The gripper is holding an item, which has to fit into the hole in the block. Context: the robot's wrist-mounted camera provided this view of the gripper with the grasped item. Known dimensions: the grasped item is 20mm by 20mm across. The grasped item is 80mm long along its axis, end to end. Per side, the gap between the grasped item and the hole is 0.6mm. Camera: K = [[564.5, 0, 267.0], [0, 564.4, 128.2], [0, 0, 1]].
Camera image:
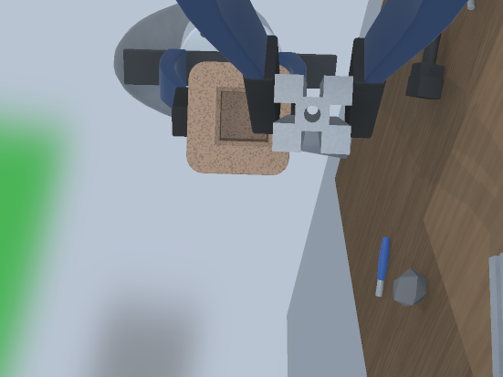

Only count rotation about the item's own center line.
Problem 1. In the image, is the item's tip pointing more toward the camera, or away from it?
Away
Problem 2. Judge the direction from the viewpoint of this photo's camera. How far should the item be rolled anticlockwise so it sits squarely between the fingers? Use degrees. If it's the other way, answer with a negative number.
0
